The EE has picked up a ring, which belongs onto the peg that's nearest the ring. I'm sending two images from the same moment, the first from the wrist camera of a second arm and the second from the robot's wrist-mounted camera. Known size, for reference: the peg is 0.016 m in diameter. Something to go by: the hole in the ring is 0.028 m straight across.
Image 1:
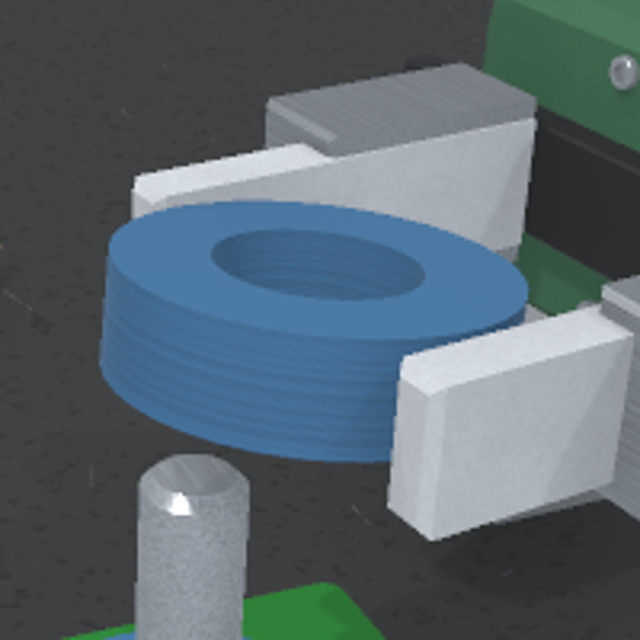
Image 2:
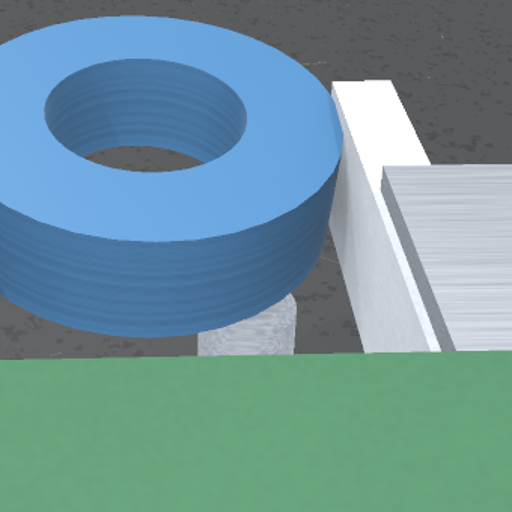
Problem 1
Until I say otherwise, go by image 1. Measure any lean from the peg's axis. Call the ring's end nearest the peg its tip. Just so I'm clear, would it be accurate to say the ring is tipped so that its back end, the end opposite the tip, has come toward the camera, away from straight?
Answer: No

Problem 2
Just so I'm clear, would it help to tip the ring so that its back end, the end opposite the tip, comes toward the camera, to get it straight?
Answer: Yes

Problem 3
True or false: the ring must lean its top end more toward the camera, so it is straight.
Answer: True

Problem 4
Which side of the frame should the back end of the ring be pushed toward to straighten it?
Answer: Left

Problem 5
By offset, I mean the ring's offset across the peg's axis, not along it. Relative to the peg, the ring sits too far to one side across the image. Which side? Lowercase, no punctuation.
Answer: right

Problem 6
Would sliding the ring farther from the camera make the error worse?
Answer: No
